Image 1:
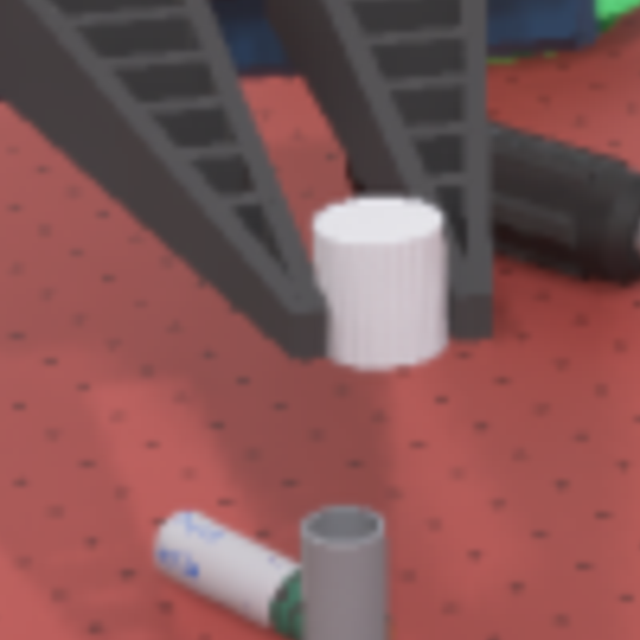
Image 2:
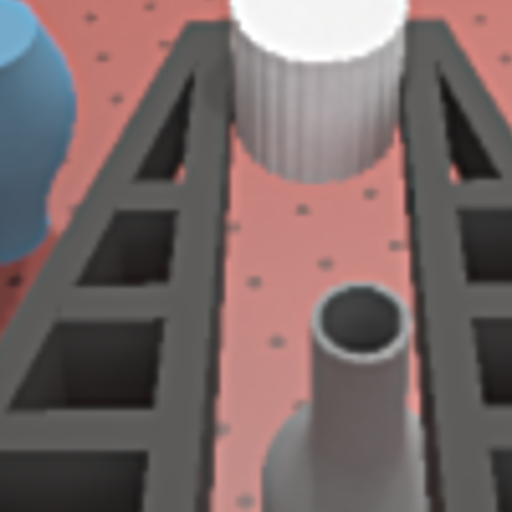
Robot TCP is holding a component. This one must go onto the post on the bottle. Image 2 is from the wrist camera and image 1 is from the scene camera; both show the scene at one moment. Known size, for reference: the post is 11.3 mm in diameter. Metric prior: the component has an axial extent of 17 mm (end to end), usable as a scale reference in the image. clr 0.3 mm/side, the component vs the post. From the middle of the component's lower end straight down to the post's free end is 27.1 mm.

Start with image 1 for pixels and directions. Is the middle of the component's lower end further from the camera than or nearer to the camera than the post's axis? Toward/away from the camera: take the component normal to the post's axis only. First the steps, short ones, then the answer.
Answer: Image 1: bottom at [383, 343], post at [343, 525]
Image 2: bottom at [315, 120], post at [361, 319]
Let g be the gap along the axis, d the offset away from image 1's camera, and s the offset to the right in image 1
s ≈ 5.6 mm
In image 1 it looks 23.3 mm out along the axis: 0.88 g + 0.47 d = 23.3
In image 2 it looks 19.1 mm out along the axis: 0.64 g - 0.76 d + 0.13 s = 19.1
Solving: g = 27.2 mm, d = -1.3 mm
Final answer: Nearer

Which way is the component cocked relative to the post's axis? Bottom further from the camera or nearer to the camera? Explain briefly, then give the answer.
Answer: If it were straight, the component would be seen about 64° from end-on
It's seen about 68° from end-on
Its upper end leans 68 - 64 = 4° further from the camera, so its bottom points nearer to the camera
Final answer: Nearer

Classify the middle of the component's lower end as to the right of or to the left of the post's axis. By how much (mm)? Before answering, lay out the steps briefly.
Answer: Bottom at [383, 343], post at [343, 525]
Gap along the axis ≈ 27.1 mm
Pushed straight on, it lands at [385, 529]
Its miss has a component of 42.3 px to the right
Scale that way ≈ 7.51 px/mm
Offset = 42.3 / 7.51 = 5.6 mm
Final answer: 5.6 mm right
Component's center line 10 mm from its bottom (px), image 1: [379, 271]
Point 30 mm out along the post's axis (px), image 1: [339, 318]
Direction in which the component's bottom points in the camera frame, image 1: [0.04, 0.98, 0.20]
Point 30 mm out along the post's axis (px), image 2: [367, 118]
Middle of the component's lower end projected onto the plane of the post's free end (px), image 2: [314, 299]
